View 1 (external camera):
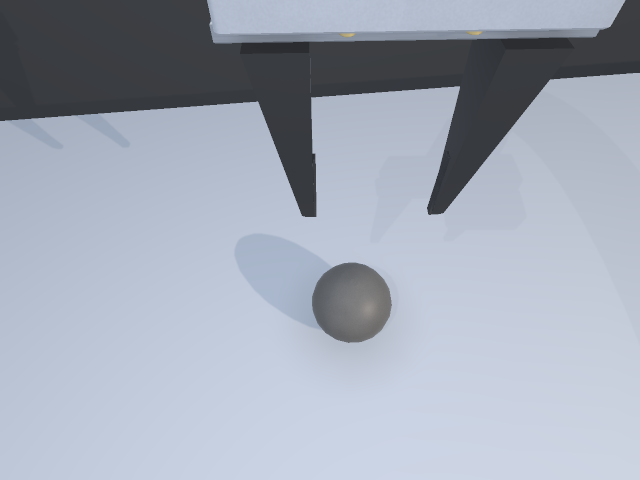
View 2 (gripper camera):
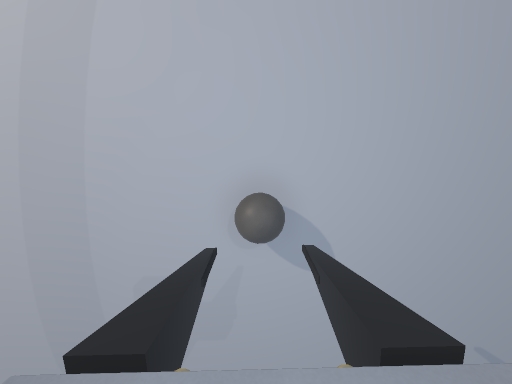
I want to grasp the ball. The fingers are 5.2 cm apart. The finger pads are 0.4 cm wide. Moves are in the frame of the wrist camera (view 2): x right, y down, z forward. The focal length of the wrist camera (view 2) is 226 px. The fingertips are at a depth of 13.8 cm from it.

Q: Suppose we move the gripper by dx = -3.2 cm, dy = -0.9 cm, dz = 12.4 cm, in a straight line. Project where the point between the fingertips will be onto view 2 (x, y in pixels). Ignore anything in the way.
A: (229, 214)

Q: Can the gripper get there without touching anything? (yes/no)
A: no
